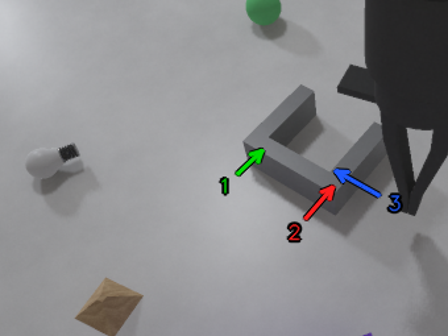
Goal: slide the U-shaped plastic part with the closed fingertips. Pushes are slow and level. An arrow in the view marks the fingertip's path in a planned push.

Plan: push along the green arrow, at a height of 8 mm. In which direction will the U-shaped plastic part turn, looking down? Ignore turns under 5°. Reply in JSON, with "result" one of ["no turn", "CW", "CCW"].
{"result": "CW"}
